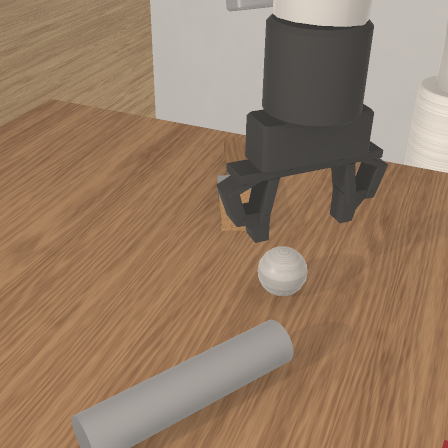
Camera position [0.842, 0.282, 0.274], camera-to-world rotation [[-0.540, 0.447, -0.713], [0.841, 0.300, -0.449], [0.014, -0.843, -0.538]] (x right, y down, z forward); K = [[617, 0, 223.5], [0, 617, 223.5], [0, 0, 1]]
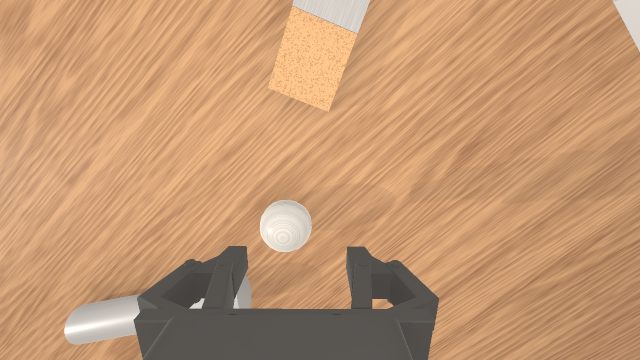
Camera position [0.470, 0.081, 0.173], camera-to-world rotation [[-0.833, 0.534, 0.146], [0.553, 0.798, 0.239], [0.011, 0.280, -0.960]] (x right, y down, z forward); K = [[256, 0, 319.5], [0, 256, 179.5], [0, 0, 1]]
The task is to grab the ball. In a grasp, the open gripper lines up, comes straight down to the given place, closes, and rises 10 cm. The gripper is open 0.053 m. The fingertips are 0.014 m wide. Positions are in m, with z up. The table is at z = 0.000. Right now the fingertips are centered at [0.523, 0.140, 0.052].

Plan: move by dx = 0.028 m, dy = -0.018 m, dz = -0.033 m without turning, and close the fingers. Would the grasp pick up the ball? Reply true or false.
false

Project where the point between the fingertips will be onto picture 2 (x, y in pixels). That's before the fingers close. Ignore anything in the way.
[250, 230]

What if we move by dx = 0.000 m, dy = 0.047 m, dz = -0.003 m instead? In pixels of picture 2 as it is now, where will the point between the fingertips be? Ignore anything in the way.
[343, 312]

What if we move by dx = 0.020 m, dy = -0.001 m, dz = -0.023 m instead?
[273, 250]

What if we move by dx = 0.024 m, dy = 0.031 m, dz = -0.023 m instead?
[296, 289]

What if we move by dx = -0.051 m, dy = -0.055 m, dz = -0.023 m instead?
[319, 113]

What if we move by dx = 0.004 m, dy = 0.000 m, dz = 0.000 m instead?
[290, 261]

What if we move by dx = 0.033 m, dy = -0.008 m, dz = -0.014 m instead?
[245, 261]
